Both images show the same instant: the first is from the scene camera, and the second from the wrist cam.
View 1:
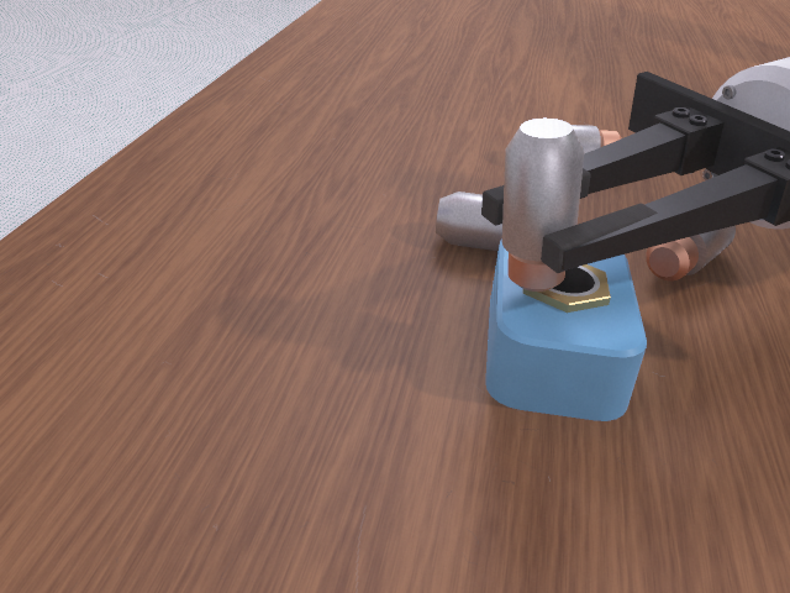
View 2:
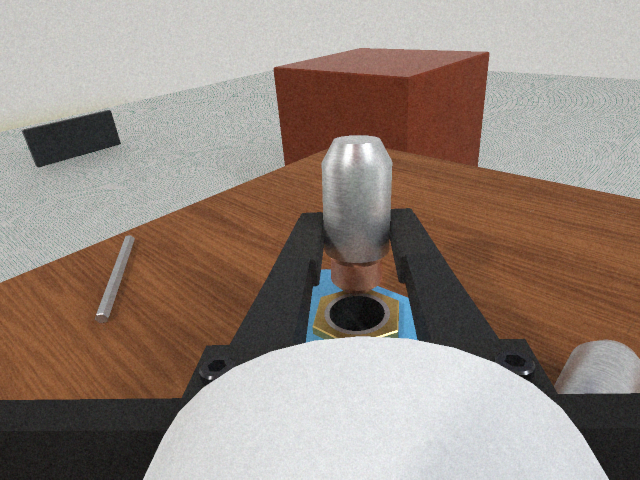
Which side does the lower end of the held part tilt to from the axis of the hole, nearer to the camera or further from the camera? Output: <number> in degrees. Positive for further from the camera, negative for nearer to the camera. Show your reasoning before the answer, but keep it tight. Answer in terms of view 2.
If it were straight, the held part would be seen about 55° from end-on
It's seen about 61° from end-on
Its rear end leans 61 - 55 = 6° further from the camera, so its lower end points nearer to the camera
Answer: -6

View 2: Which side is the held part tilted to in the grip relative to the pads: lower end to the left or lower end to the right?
Left

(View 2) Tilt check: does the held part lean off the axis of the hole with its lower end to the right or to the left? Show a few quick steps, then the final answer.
Lower end at (356, 284)
50 mm back along its center line: (356, 142)
If it were straight, that would be at (350, 147)
The difference has a component of 6.4 px to the right
At about 3.32 px/mm, that's 6.4 / 3.32 = 1.9 mm
Its rear end leans asin(1.9 / 50) = 2° that way, so its lower end points to the left
Answer: Left

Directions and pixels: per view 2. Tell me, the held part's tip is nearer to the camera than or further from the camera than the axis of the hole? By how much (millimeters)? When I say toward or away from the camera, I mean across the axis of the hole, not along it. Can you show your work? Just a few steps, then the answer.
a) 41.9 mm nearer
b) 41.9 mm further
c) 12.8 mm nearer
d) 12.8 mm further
View 2: lower end at (356, 284), hole at (356, 312)
View 1: lower end at (535, 280), hole at (566, 278)
Let g be the gap along the axis, d the offset away from view 2's camera, and s the offset to the right in view 2
s ≈ 0.2 mm
In view 2 it looks 9.6 mm out along the axis: 0.78 g + 0.63 d = 9.6
In view 1 it looks -2.8 mm out along the axis: 0.87 g - 0.36 d + 0.34 s = -2.8
Solving: g = 2.0 mm, d = 12.8 mm
Answer: d
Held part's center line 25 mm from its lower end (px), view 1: (540, 210)
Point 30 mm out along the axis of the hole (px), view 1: (585, 193)
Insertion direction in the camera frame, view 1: [-0.07, 0.84, 0.54]
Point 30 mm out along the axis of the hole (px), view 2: (353, 232)
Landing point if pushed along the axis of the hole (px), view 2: (356, 289)
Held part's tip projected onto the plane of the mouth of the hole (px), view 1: (534, 286)

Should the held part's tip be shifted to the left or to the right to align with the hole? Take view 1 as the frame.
Right

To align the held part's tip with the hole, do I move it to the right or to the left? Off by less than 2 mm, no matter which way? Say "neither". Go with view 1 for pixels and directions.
Right
